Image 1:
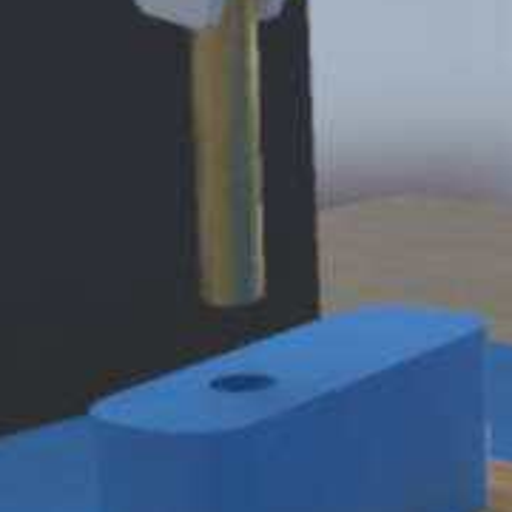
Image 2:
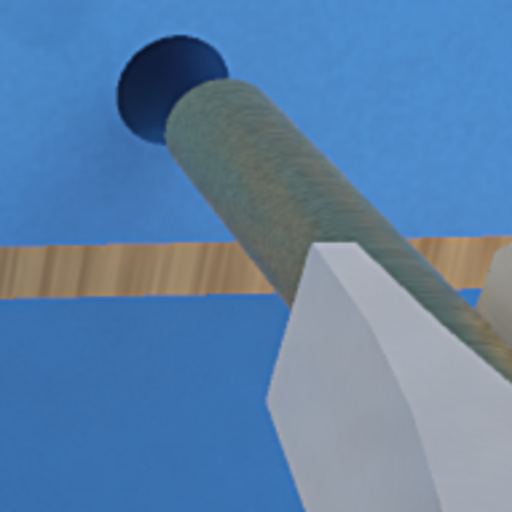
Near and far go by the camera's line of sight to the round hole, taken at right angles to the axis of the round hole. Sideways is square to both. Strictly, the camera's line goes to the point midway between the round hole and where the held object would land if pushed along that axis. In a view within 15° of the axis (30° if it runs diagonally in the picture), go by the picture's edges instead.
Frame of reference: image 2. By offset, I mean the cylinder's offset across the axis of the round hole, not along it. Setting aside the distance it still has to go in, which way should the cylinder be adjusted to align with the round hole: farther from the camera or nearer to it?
Farther
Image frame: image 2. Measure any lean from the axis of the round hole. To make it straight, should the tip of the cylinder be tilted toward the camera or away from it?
The tip should be tilted 2° toward the camera.
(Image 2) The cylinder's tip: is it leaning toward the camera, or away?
away
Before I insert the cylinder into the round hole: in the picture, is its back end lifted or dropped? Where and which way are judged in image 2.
Dropped
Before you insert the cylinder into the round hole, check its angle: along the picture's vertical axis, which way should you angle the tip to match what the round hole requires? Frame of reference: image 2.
Down
